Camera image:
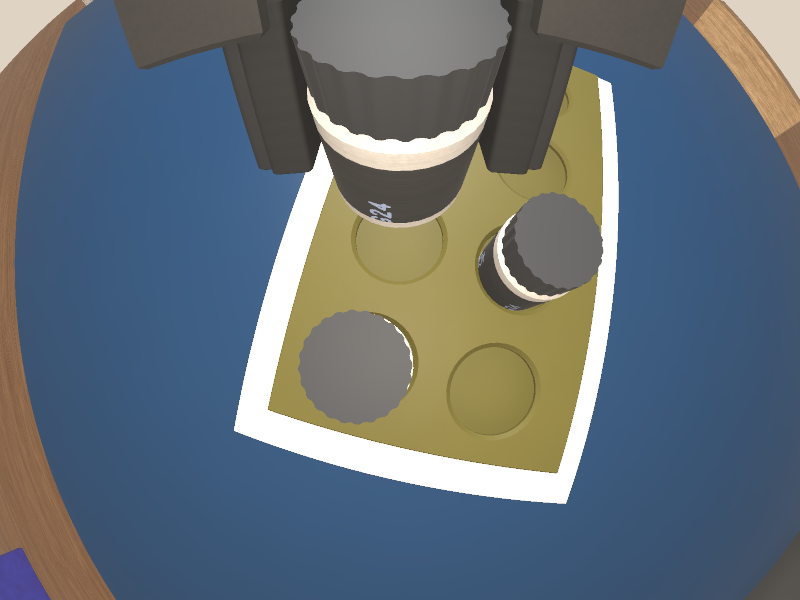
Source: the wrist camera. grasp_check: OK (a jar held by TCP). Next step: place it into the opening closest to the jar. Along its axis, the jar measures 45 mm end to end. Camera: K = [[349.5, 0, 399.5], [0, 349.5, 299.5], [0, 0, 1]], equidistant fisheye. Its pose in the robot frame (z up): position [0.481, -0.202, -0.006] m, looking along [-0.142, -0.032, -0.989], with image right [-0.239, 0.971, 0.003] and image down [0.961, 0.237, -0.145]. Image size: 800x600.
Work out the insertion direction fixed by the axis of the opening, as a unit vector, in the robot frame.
[0.00, 0.00, -1.00]
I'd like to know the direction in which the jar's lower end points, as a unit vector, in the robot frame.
[0.00, 0.00, -1.00]
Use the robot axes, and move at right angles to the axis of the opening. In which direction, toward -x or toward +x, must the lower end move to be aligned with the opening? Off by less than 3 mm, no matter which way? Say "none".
none
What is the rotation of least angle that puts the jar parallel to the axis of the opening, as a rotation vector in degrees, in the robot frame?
[0, 0, 0]
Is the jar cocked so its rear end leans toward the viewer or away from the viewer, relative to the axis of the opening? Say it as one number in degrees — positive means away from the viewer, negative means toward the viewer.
0
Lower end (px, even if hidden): (399, 173)
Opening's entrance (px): (399, 237)
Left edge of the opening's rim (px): (355, 237)
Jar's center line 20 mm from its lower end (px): (399, 121)
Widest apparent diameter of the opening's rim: 89 px
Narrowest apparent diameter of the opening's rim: 83 px
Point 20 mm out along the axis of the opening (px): (399, 215)
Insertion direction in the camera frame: [0.00, 0.15, 0.99]
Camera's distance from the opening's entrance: 12.3 cm
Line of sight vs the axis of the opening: 19°
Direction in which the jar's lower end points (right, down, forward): [0.00, 0.14, 0.99]
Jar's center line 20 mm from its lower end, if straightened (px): (399, 121)
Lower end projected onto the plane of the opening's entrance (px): (399, 234)
